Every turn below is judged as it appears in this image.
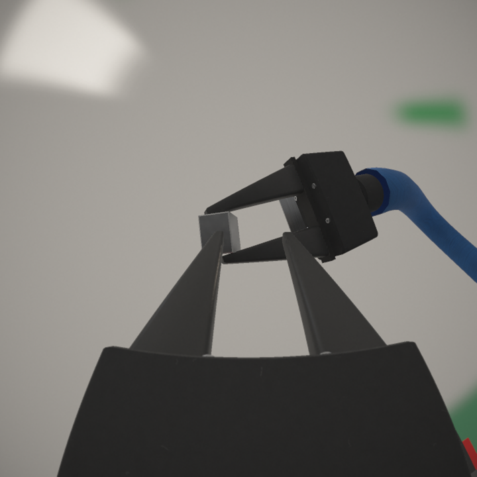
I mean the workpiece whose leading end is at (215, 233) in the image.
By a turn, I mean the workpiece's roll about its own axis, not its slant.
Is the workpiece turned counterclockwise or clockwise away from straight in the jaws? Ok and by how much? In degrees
14 deg clockwise
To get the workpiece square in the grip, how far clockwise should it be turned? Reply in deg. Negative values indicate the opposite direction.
-14
